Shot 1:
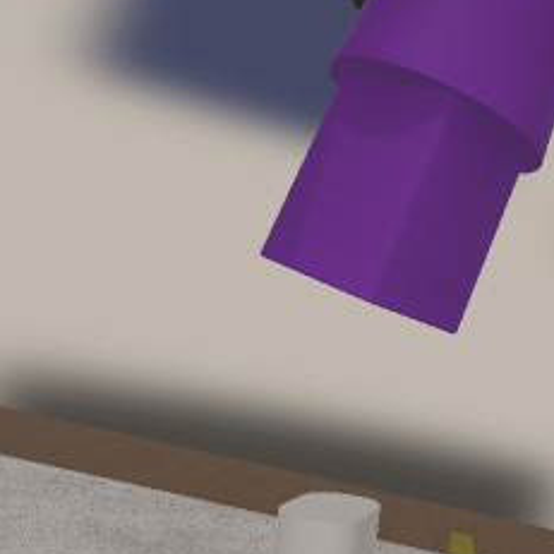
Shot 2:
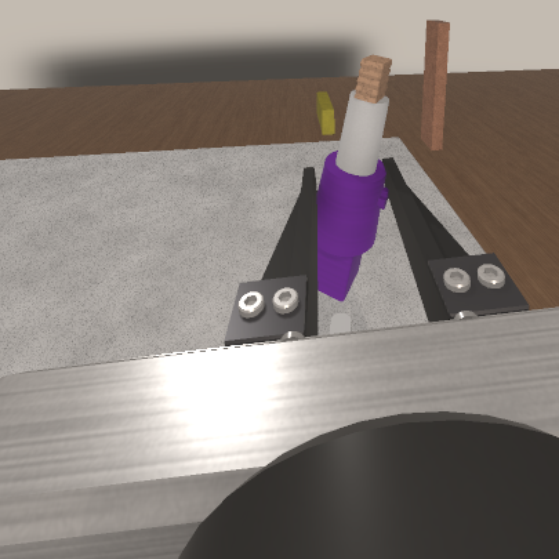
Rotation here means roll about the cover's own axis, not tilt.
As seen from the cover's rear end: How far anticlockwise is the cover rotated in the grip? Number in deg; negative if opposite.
-25
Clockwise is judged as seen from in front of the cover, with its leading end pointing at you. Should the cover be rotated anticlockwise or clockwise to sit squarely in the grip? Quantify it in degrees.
Clockwise, 25°
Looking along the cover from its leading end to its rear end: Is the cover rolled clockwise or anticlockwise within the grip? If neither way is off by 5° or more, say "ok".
Anticlockwise
